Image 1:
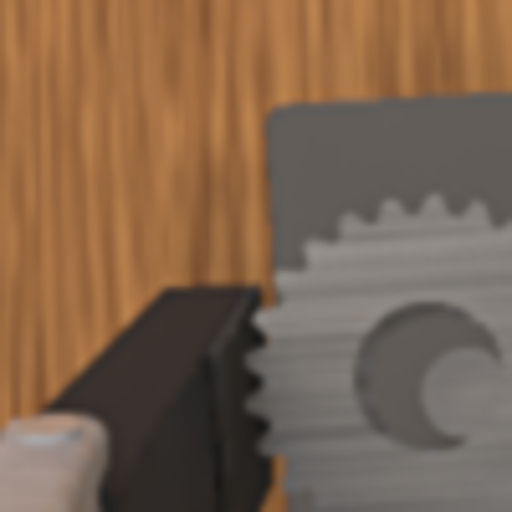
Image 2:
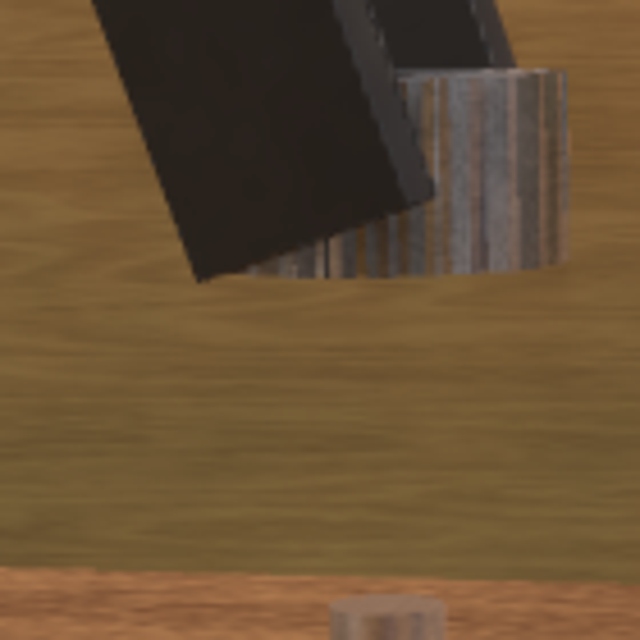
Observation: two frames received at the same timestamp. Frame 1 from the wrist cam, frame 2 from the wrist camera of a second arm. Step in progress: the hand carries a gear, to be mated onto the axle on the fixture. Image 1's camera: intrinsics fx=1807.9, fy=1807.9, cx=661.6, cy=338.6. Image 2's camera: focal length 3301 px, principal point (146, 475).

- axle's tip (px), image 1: (467, 393)
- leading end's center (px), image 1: (440, 383)
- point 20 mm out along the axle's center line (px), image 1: (459, 388)
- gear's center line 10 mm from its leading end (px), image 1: (433, 379)
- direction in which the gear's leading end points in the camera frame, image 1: [-0.06, 0.06, 1.00]
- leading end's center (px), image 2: (385, 263)
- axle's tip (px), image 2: (386, 604)
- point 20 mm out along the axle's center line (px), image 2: (381, 386)
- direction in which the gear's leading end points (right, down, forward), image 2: [0.03, 0.99, 0.14]
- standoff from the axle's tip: 31.1 mm
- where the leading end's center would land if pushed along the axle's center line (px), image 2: (393, 602)
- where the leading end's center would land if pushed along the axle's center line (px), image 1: (456, 391)
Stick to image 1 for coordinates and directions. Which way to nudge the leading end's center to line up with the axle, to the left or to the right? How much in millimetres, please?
1.3 mm right
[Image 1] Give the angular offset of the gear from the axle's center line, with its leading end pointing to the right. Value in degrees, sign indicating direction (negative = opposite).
0
